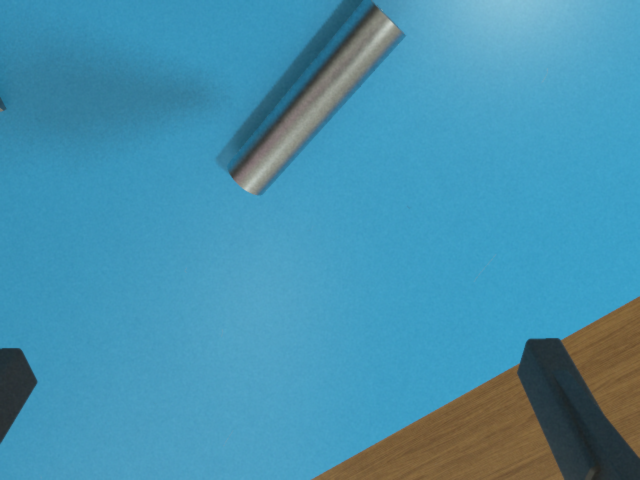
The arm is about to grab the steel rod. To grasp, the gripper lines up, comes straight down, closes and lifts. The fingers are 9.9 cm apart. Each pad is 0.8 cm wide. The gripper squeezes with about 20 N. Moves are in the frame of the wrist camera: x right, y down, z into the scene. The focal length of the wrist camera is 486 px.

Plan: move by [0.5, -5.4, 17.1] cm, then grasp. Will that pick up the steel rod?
No.
